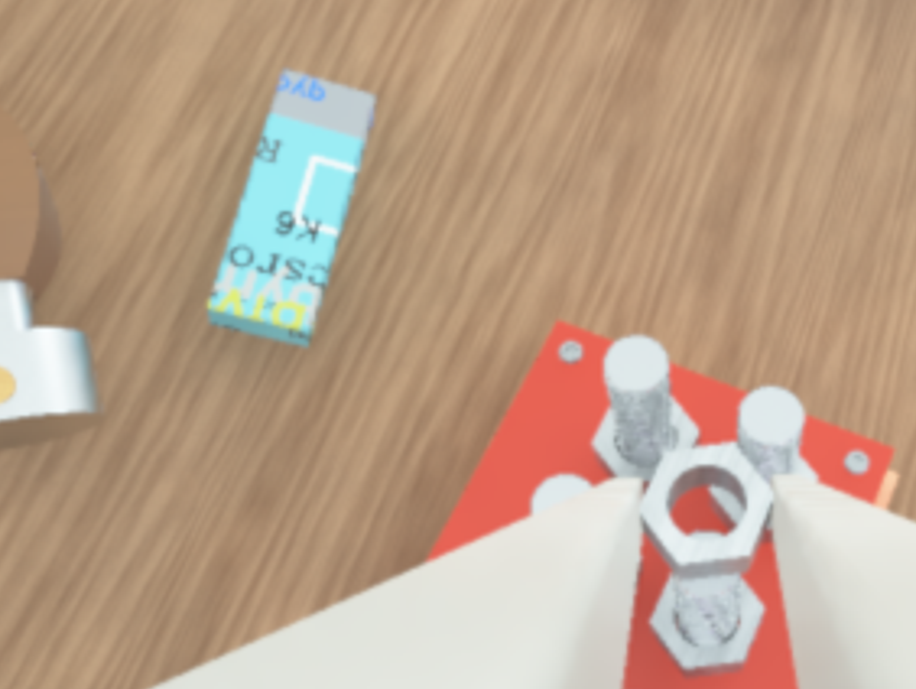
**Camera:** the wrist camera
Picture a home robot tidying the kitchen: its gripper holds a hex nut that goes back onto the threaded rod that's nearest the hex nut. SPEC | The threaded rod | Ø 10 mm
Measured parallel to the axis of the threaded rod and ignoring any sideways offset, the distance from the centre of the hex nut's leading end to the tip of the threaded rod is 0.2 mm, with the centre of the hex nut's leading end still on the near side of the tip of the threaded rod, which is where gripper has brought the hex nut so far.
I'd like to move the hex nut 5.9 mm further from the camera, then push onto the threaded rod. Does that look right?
No. That move goes the wrong way. Move the hex nut 5.9 mm nearer to the camera. Then push it straight on.
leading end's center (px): (707, 522)
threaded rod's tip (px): (706, 563)
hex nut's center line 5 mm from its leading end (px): (706, 510)
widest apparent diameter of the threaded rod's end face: 69 px
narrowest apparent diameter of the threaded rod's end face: 67 px
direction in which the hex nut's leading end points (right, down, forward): [-0.02, 0.43, 0.90]
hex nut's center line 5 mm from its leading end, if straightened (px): (707, 510)
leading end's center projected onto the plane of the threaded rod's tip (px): (707, 522)
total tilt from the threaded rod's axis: 0 degrees
